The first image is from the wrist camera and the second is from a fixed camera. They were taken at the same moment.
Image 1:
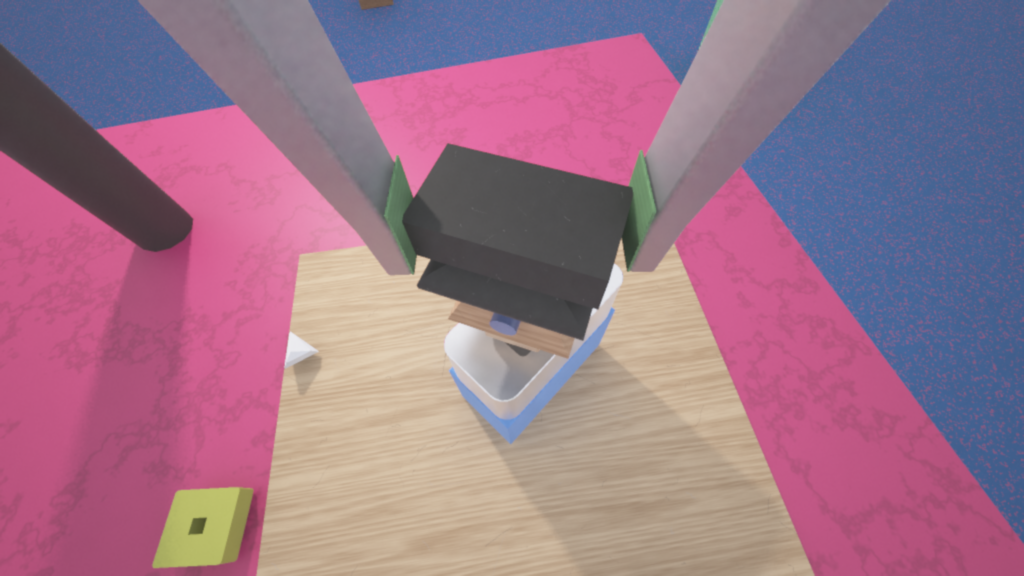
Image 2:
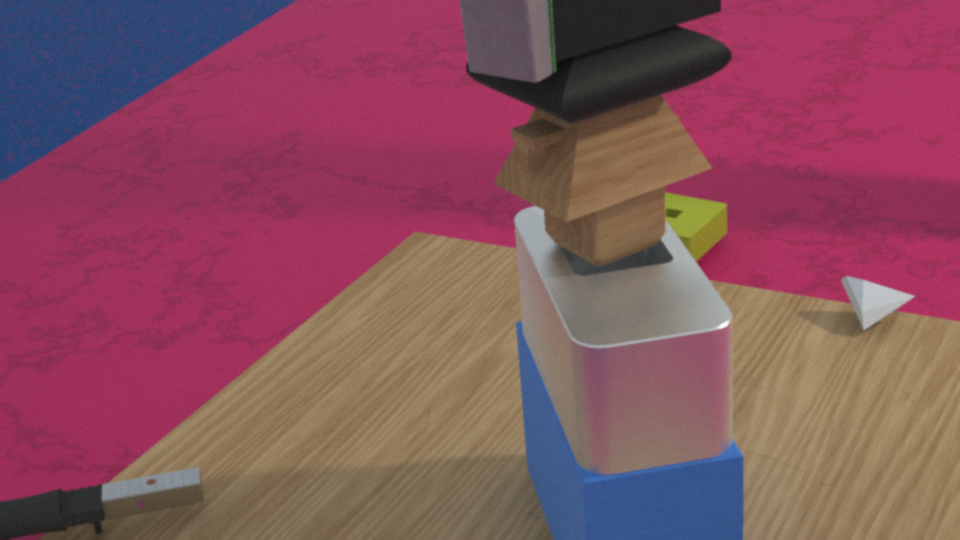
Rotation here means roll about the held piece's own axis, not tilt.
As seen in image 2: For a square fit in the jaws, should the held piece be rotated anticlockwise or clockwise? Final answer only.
Anticlockwise
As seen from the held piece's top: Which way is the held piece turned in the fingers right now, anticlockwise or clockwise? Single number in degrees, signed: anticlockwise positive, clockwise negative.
-20
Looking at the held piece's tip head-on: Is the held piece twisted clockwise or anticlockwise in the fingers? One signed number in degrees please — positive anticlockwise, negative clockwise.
20
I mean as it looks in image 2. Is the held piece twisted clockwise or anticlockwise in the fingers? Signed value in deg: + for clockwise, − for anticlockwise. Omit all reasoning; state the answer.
20
